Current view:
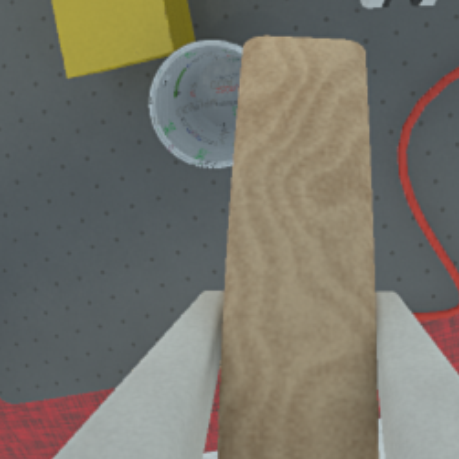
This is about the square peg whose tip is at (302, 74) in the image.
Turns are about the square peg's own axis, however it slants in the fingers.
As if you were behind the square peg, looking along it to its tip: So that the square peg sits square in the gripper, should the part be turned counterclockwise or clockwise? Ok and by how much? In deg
Counterclockwise, 5°
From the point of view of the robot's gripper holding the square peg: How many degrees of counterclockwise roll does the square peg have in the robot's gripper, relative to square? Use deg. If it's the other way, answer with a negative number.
-5
